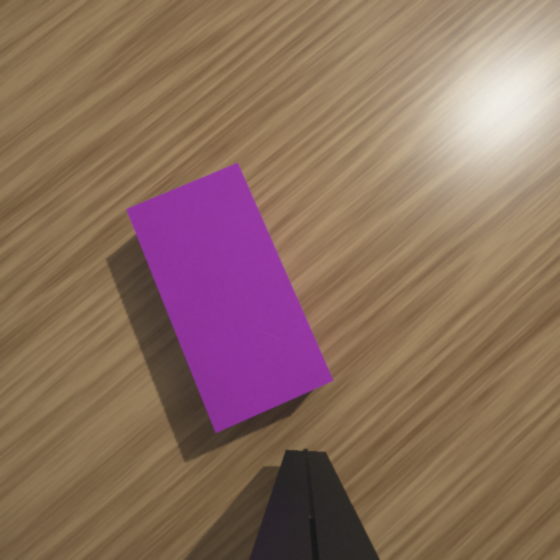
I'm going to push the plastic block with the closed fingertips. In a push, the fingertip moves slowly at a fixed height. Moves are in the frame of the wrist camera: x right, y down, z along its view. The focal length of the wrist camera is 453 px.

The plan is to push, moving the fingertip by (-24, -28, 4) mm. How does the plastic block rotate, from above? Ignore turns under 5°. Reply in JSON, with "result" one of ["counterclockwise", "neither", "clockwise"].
{"result": "clockwise"}
